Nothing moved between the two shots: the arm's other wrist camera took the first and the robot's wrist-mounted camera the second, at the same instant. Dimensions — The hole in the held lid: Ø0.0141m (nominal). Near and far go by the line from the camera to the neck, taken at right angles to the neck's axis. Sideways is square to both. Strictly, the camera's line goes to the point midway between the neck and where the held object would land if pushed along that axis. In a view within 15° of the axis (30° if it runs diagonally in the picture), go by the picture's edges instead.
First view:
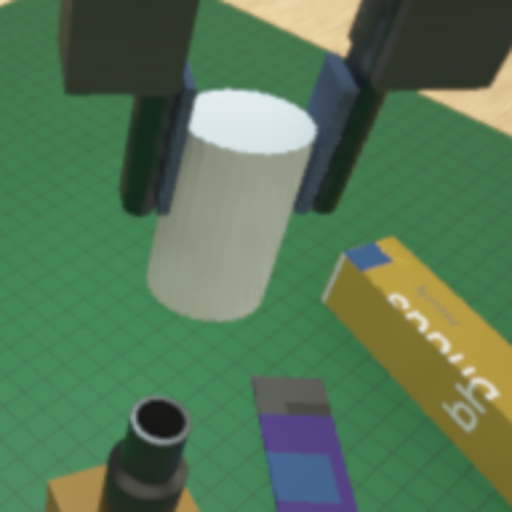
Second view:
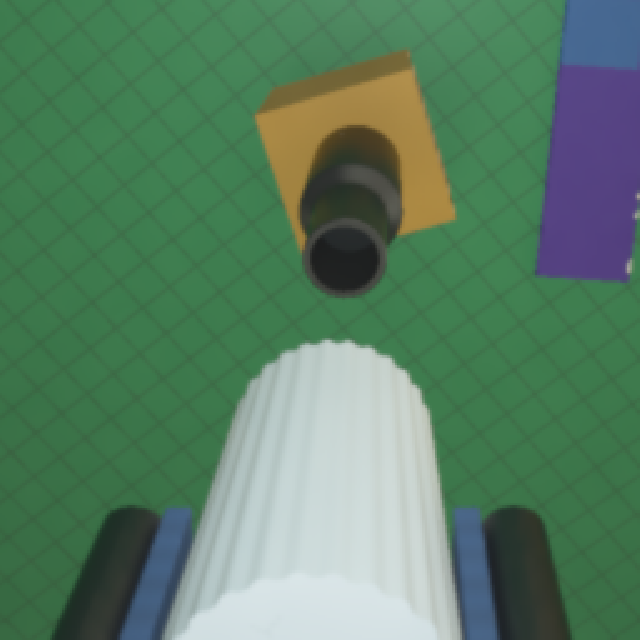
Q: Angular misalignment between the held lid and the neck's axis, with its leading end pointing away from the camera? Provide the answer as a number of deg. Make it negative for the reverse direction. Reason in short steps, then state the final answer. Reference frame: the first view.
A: If it were straight, the held lid would be seen about 47° from end-on
It's seen about 54° from end-on
Its rear end leans 54 - 47 = 7° away from the camera, so its leading end points toward the camera
Answer: -7
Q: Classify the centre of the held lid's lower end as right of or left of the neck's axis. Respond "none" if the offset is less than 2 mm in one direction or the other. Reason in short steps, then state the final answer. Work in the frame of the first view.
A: Leading end at (204, 284), neck at (160, 419)
Gap along the axis ≈ 39.0 mm
Pushed straight on, it lands at (165, 419)
Its miss has a component of 4.9 px right
Scale that way ≈ 4.95 px/mm
Offset = 4.9 / 4.95 = 1.0 mm
Answer: none
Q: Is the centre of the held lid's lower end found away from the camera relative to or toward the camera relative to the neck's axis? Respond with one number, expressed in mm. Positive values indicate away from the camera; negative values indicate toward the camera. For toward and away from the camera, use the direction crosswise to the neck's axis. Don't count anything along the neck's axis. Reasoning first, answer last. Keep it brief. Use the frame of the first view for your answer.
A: The first view: leading end at (204, 284), neck at (160, 419)
The second view: leading end at (332, 437), neck at (344, 259)
Let g be the gap along the axis, d the offset away from the first view's camera, and s the offset to the right in the first view
s ≈ 1.0 mm
In the first view it looks 24.1 mm out along the axis: 0.61 g + 0.79 d = 24.1
In the second view it looks 16.8 mm out along the axis: 0.43 g - 0.88 d + 0.21 s = 16.8
Solving: g = 39.1 mm, d = 0.3 mm
Answer: 0.3
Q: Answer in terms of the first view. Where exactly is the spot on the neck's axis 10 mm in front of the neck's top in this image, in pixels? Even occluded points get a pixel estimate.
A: (168, 389)
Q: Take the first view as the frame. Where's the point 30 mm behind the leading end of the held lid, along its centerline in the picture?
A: (246, 120)
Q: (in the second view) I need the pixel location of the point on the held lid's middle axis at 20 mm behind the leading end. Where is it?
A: (318, 598)
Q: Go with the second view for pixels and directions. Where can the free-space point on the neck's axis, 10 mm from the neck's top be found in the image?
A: (340, 292)
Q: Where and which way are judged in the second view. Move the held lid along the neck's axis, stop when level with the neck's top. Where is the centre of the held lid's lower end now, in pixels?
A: (351, 259)
